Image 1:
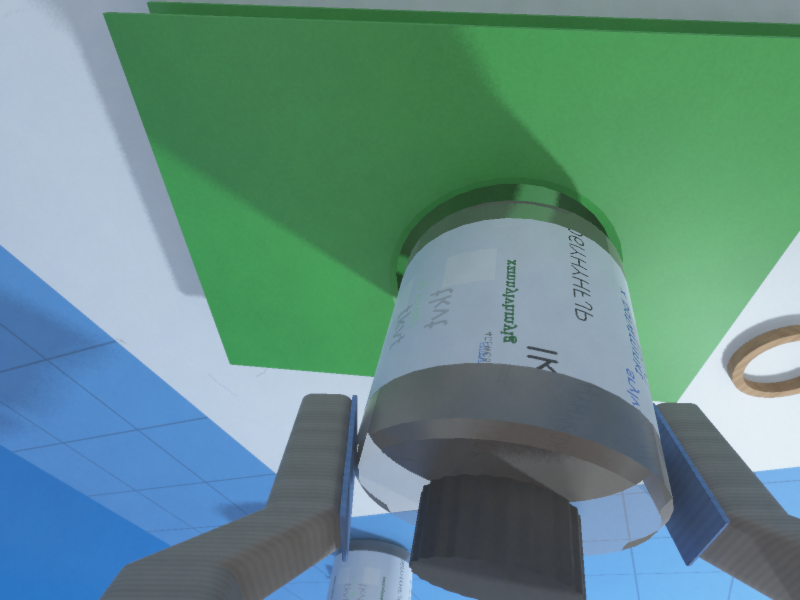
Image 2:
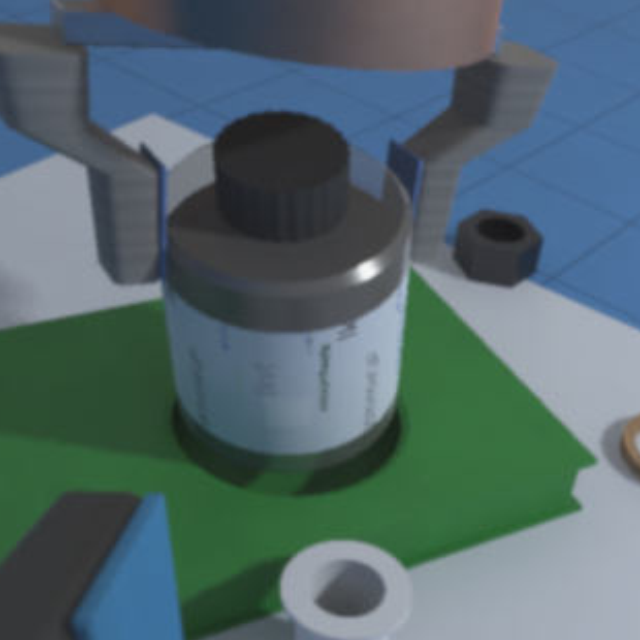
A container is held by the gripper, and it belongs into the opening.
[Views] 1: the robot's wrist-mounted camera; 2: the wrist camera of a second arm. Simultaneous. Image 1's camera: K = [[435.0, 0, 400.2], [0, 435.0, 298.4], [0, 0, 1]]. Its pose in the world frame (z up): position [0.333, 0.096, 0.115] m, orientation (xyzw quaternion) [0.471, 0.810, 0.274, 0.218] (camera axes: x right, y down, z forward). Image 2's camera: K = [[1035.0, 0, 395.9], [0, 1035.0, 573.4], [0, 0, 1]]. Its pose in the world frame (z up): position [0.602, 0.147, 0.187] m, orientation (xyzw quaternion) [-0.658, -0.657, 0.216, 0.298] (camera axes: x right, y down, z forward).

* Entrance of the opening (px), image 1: (500, 283)
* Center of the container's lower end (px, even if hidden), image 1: (508, 284)
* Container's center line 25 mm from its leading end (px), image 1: (504, 360)
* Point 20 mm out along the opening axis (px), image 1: (507, 334)
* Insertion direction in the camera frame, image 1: [0.09, -0.65, 0.76]
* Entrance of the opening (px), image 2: (288, 414)
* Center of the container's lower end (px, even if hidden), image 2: (288, 394)
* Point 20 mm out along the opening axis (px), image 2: (290, 349)
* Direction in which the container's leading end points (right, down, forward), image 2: [-0.07, 0.56, 0.82]
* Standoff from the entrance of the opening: 4 mm
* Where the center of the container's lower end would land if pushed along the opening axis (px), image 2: (287, 407)
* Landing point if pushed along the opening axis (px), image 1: (507, 275)

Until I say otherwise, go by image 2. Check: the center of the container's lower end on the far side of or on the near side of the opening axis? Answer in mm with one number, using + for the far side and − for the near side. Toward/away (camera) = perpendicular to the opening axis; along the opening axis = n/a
3

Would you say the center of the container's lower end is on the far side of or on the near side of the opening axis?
Far side

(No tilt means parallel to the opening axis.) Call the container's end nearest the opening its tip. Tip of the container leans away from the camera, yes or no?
Yes

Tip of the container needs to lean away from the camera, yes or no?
No

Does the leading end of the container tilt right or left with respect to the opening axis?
Right

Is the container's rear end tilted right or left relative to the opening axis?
Left

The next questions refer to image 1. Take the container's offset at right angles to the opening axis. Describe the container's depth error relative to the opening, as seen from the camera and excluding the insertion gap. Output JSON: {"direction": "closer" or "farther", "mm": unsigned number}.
{"direction": "closer", "mm": 2}

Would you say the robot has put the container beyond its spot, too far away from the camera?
No
